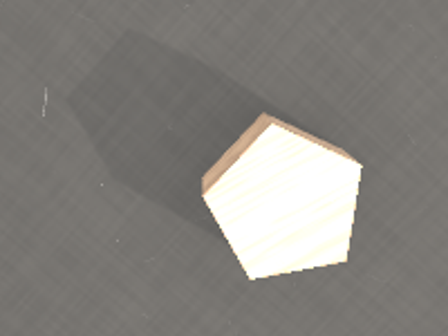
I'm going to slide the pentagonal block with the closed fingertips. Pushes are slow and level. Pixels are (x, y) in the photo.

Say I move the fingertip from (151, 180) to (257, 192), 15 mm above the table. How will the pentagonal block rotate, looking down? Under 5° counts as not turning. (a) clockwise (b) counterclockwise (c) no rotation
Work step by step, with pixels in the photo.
In the photo, it goes mostly right.
The center of mass is at (281, 195).
The push's line passes through the center of mass.
Pushing right, through the center of mass, slides it with almost no turn.
Answer: c
